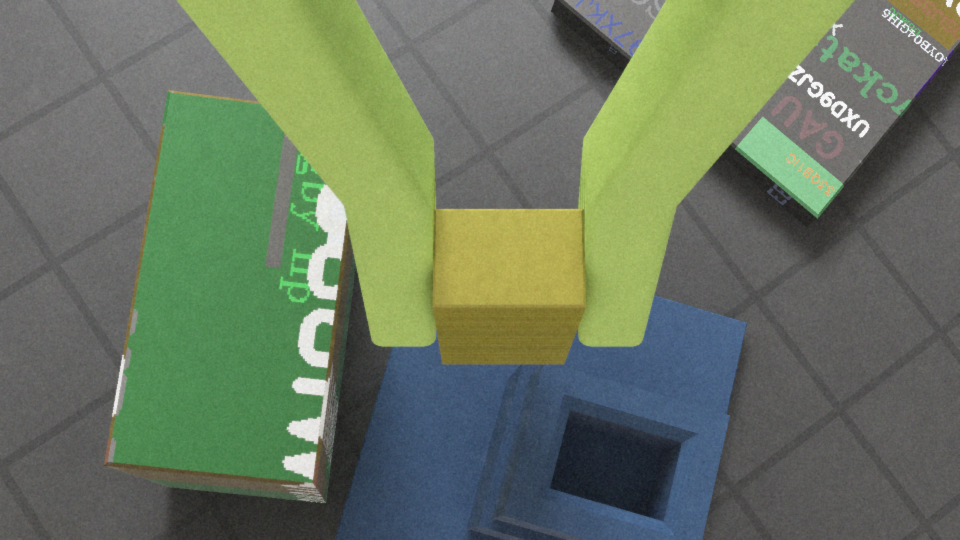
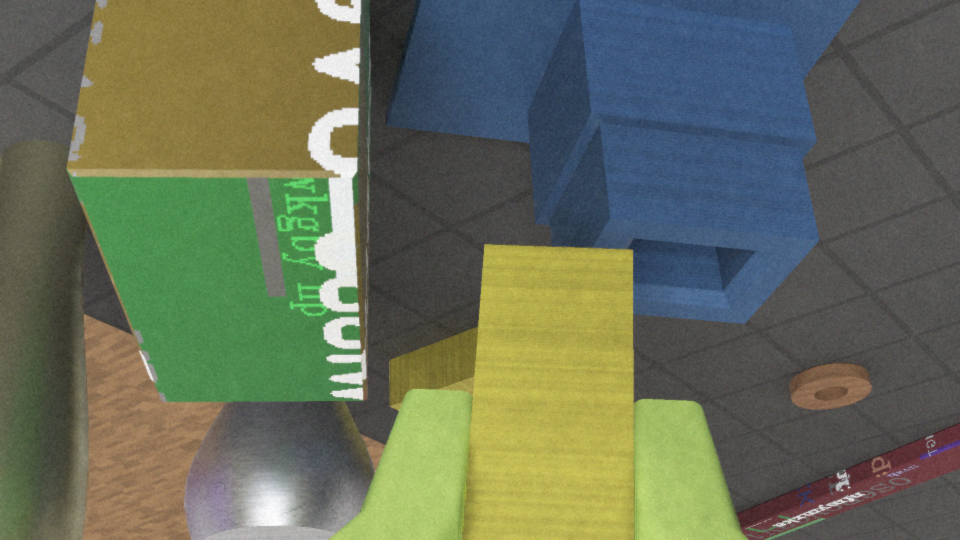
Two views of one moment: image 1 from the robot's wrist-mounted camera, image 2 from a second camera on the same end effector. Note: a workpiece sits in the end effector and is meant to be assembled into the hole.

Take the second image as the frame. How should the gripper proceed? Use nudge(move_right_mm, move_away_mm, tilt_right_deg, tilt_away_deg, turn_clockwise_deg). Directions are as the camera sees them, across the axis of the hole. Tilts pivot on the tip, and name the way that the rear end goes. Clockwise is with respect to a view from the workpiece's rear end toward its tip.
nudge(18.2, 24.2, 6, 2, 15)
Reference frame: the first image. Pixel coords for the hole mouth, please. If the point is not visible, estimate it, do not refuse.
[619, 464]
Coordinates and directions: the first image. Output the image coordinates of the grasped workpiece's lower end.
[503, 324]
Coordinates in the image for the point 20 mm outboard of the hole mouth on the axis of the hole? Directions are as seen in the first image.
[646, 455]
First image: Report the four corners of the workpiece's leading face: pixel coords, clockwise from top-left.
[443, 285], [562, 285], [563, 364], [442, 364]
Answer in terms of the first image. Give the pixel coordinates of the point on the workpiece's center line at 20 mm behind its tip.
[505, 296]
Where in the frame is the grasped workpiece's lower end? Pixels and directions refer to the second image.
[557, 271]
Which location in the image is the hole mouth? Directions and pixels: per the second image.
[682, 275]
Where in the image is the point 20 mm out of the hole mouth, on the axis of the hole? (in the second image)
[699, 390]
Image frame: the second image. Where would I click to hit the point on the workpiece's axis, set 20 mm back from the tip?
[552, 403]
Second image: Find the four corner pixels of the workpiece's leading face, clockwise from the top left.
[484, 242], [632, 247], [625, 299], [487, 293]
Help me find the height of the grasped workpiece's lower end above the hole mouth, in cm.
1.11
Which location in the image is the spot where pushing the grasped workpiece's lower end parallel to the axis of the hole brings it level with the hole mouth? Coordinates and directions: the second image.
[551, 204]
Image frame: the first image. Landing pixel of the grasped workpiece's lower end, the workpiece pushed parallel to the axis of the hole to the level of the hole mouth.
[495, 336]
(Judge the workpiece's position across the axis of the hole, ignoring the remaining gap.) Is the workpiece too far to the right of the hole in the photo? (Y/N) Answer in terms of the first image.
N
